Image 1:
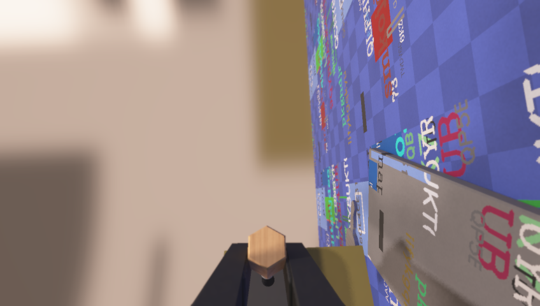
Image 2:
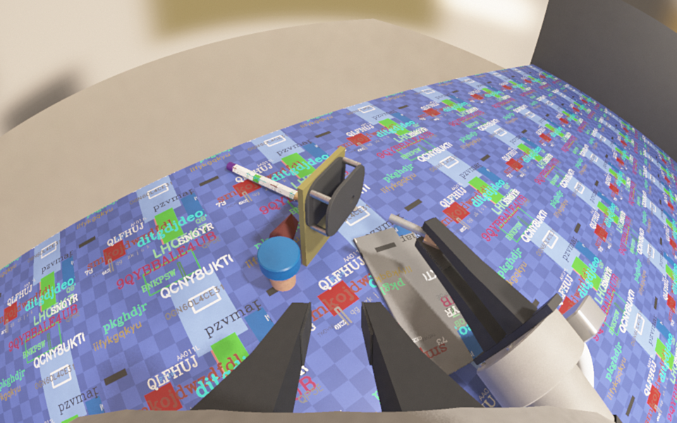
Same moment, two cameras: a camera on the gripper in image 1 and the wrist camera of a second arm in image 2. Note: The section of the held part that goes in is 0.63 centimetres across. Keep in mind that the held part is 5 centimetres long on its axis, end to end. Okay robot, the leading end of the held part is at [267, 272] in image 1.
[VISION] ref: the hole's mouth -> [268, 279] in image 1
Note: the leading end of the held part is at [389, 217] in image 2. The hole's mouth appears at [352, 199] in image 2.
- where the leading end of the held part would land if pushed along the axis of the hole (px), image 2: [351, 200]
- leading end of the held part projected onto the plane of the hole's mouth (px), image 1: [268, 280]

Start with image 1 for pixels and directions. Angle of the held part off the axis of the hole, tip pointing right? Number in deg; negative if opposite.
-1.5

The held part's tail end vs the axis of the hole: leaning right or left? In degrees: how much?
right, 1.5°

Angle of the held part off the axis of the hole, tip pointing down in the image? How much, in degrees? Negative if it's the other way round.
0.9

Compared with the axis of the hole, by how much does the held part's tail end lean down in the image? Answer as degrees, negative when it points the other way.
-0.9
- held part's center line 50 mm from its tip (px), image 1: [267, 246]
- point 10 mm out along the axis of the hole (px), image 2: [363, 204]
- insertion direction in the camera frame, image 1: [0.02, 0.51, 0.86]
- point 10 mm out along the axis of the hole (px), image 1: [267, 277]
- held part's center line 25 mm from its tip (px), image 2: [420, 230]

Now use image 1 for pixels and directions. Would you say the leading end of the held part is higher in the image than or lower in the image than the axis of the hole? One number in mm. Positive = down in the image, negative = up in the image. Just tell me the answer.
0.6
